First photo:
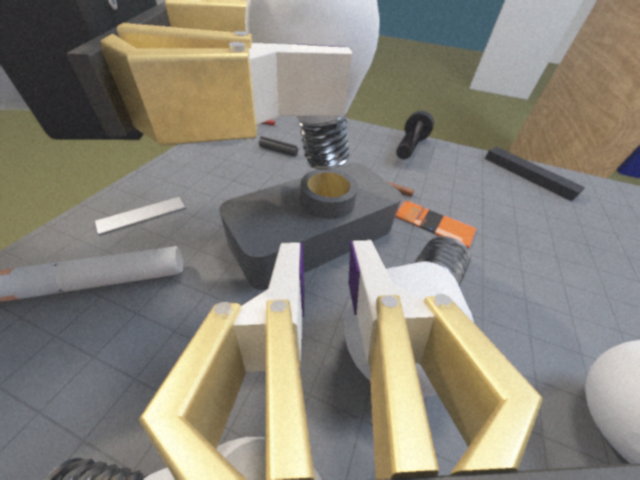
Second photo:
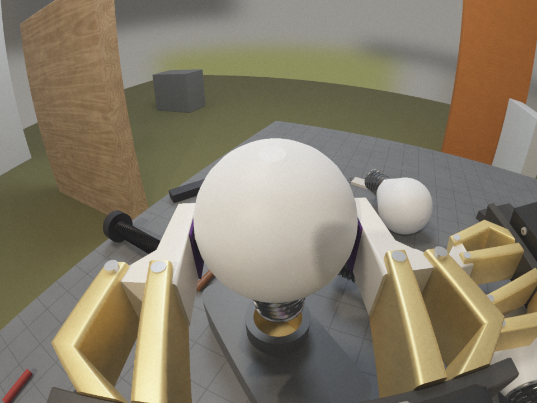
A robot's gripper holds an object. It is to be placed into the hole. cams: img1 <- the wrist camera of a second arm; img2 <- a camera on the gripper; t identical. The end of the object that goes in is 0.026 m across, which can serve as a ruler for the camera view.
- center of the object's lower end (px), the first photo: (327, 159)
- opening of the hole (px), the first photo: (329, 184)
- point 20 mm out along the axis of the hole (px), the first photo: (332, 154)
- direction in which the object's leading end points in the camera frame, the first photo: [0.12, 0.70, 0.70]
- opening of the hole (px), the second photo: (277, 316)
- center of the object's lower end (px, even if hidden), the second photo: (279, 300)
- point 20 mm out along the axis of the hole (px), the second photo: (278, 293)
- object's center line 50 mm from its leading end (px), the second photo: (276, 237)
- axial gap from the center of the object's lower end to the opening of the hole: 17.5 mm
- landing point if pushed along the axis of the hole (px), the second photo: (278, 320)
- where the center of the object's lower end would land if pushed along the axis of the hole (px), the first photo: (324, 184)
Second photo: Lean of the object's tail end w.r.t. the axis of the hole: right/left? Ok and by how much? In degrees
left, 2°
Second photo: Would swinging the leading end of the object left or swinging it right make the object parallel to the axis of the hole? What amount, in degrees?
left, 2°
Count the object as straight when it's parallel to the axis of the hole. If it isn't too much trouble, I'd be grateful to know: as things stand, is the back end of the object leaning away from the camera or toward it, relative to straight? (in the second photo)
Toward
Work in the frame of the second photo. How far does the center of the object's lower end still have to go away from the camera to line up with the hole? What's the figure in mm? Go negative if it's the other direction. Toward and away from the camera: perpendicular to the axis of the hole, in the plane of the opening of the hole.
2.7
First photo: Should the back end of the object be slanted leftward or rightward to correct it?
It should be slanted rightward.
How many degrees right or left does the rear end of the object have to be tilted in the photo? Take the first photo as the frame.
11° right.
